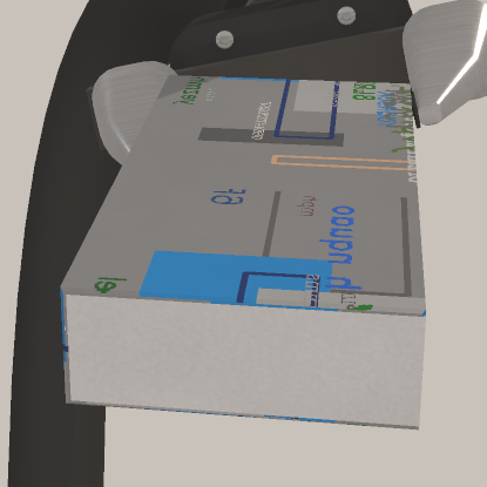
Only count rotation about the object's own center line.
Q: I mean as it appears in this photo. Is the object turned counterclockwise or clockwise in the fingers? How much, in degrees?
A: clockwise, 13 deg
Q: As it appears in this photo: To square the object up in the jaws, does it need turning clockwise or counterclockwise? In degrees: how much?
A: counterclockwise, 13 deg
